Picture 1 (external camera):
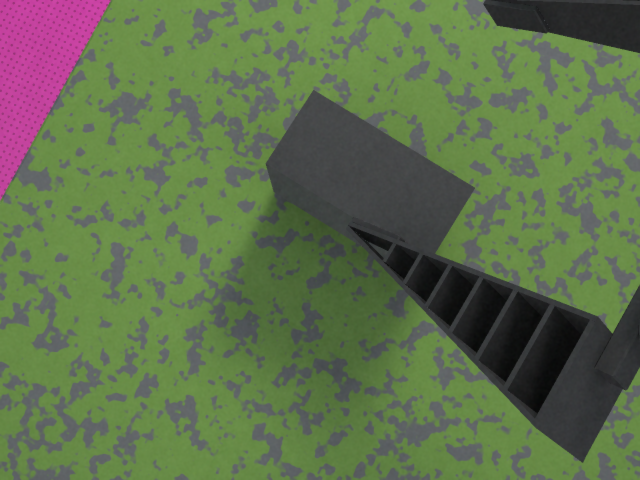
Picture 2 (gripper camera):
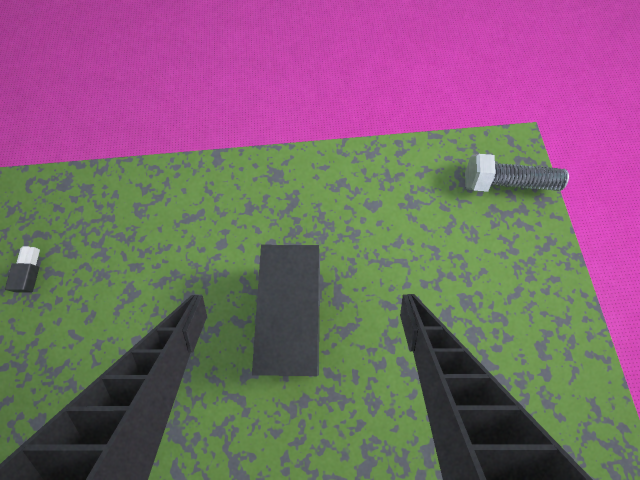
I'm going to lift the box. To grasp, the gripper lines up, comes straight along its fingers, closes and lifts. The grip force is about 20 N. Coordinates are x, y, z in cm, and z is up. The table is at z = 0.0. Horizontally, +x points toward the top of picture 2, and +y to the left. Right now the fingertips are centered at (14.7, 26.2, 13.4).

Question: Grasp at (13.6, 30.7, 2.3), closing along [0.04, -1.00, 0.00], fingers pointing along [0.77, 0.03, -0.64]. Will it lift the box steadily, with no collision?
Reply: No
